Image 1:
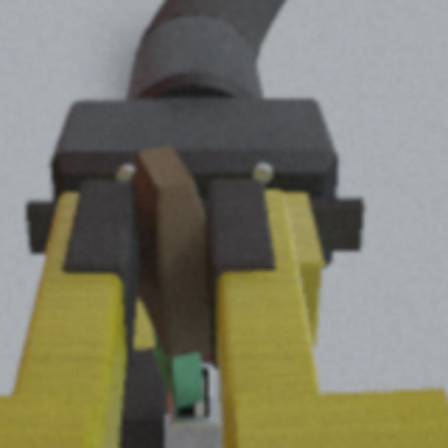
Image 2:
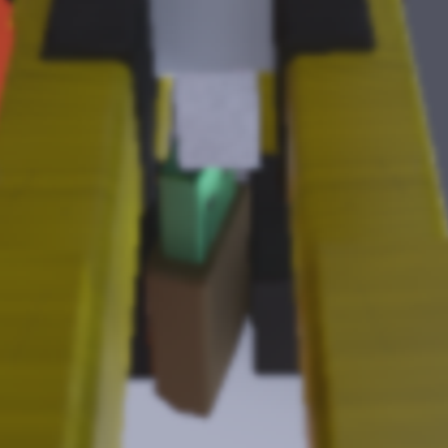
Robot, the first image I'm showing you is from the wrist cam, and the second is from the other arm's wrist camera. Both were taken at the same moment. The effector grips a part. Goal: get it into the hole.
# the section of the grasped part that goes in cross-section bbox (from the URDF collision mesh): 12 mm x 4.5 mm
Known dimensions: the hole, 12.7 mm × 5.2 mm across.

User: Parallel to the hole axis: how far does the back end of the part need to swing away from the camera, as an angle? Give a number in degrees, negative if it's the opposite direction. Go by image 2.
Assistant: -1.4
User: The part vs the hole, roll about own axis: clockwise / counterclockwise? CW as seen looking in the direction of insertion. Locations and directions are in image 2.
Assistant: Counterclockwise
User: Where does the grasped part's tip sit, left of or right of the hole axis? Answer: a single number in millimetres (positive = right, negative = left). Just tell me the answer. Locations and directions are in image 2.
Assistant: -3
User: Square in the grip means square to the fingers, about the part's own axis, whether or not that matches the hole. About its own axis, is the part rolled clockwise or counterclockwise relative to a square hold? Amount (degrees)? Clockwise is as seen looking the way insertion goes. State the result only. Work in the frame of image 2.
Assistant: Counterclockwise, 17.0°
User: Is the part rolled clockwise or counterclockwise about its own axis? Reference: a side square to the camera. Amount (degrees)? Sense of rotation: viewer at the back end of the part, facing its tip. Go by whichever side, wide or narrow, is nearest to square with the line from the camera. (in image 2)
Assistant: Counterclockwise, 19.0°
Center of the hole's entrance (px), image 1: (194, 392)
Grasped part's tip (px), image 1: (178, 381)
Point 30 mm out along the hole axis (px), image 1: (191, 232)
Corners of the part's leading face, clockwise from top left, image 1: (155, 362), (181, 356), (203, 402), (175, 409)
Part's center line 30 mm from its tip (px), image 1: (168, 222)
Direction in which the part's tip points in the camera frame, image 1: [0.03, 0.88, 0.47]
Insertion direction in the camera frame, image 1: [0.01, 0.89, 0.45]
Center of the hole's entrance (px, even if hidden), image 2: (220, 122)
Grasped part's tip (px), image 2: (196, 140)
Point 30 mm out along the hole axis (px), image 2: (230, 322)
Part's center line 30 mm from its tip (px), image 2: (202, 333)
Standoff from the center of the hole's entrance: 1 mm
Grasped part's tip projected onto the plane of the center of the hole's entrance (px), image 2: (195, 129)
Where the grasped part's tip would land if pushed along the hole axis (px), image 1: (178, 388)
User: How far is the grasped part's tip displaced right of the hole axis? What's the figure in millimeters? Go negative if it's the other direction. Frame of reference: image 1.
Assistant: -3
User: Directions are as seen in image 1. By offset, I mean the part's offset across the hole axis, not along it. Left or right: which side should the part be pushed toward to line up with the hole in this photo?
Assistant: right
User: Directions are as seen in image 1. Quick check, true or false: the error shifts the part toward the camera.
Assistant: False
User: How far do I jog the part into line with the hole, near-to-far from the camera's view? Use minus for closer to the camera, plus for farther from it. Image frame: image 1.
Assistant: -1 mm
